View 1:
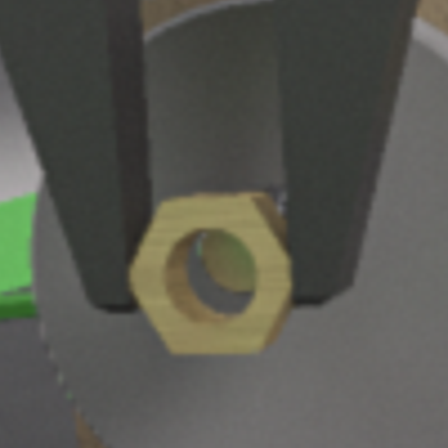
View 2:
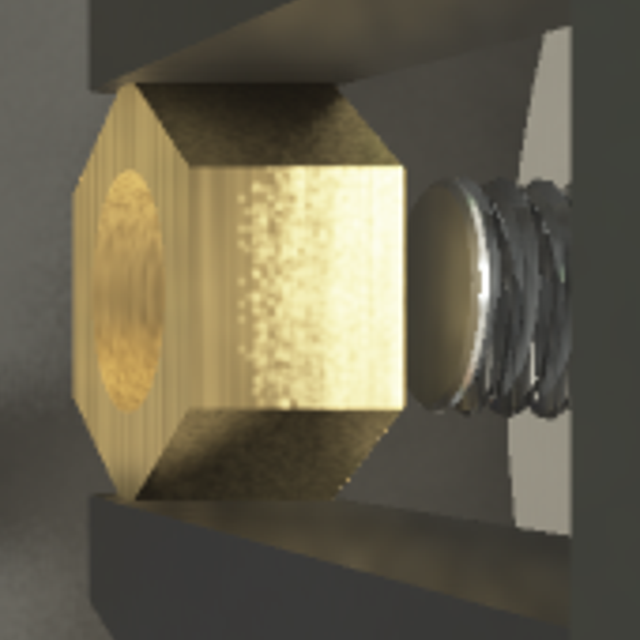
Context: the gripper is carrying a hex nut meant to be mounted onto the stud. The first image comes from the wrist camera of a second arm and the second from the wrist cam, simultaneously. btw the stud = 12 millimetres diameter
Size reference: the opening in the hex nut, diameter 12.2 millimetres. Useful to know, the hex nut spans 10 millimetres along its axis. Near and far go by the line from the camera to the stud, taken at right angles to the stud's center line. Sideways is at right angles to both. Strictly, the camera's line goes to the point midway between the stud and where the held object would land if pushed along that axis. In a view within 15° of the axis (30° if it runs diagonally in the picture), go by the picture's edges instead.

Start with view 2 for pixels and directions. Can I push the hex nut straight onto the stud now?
Not yet. Tilt the hex nut's rear end 2° up in the image and 4° away from the camera, pivoting on its leading end. Shift the hex nut 1.7 mm towards the camera. Then push it straight on.
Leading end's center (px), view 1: (231, 269)
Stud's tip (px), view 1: (240, 250)
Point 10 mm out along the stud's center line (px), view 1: (217, 263)
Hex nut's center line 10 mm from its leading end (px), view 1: (210, 276)
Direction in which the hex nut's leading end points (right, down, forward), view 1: [0.26, -0.22, 0.94]
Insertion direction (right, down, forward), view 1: [0.29, -0.29, 0.91]
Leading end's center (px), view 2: (329, 291)
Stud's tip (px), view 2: (430, 295)
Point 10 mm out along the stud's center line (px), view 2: (224, 287)
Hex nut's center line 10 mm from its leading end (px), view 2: (130, 291)
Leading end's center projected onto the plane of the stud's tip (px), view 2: (418, 295)
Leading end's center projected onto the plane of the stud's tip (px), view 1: (240, 263)
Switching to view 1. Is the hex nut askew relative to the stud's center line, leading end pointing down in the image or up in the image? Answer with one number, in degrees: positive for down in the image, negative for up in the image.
3
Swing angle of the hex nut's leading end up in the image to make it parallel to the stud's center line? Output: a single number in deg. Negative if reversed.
3
